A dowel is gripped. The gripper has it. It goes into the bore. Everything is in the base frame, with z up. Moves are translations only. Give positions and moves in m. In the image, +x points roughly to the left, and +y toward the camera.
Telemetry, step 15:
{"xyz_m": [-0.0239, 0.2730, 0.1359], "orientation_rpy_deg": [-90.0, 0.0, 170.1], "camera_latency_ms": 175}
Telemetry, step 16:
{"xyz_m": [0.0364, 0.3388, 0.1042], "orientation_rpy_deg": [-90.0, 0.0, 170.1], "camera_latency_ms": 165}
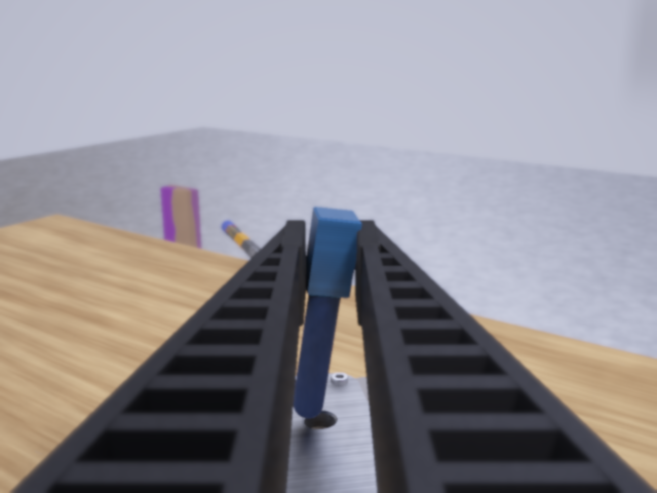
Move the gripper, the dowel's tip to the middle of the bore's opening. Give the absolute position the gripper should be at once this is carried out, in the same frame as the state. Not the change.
[0.0328, 0.3390, 0.1029]

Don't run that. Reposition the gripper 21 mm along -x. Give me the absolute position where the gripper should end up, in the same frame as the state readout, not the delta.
[0.0154, 0.3388, 0.1042]

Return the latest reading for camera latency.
165 ms
